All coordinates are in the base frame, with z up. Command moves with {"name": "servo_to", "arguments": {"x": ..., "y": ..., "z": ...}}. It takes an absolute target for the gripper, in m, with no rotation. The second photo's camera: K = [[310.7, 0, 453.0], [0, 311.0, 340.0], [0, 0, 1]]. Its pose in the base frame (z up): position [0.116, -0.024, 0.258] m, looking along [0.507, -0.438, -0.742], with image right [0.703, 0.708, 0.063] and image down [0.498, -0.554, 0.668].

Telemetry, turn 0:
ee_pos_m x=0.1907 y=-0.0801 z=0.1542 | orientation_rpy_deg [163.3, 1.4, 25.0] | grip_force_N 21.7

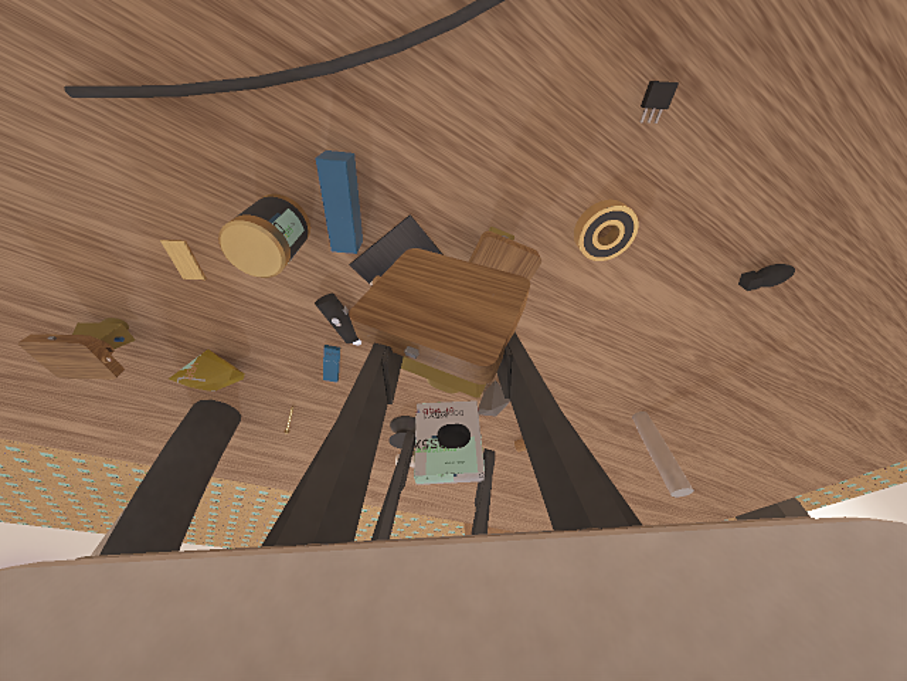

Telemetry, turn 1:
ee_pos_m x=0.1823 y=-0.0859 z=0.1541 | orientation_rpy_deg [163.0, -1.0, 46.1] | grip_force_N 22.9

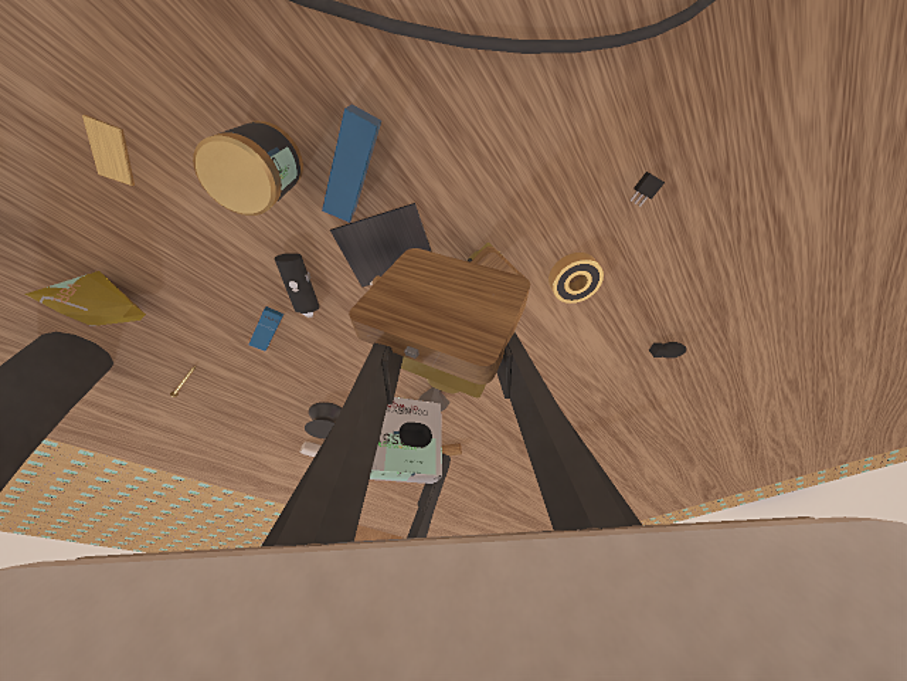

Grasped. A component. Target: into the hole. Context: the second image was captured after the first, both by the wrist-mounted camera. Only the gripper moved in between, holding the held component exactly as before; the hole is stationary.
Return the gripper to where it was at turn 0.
{"name": "servo_to", "arguments": {"x": 0.1907, "y": -0.0801, "z": 0.1542}}

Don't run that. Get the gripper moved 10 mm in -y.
{"name": "servo_to", "arguments": {"x": 0.1823, "y": -0.0959, "z": 0.1541}}

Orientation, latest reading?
[163.0, -1.0, 46.1]
